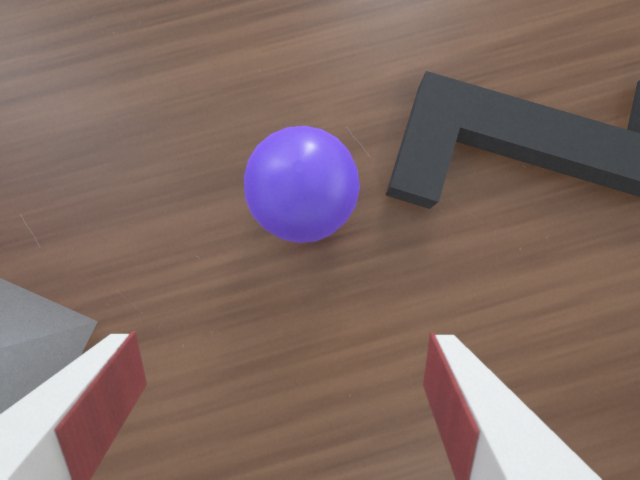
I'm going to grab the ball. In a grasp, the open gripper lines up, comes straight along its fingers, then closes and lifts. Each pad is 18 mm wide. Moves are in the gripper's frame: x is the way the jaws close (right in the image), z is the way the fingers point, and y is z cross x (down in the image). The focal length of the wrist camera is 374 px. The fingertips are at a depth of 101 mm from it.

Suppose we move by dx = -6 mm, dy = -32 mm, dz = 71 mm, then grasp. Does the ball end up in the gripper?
Yes

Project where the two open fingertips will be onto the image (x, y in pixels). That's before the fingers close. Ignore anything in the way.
(191, 183) and (376, 183)

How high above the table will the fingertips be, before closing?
25 mm

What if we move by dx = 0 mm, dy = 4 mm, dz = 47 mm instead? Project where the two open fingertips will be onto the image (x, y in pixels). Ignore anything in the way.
(197, 287) and (393, 288)
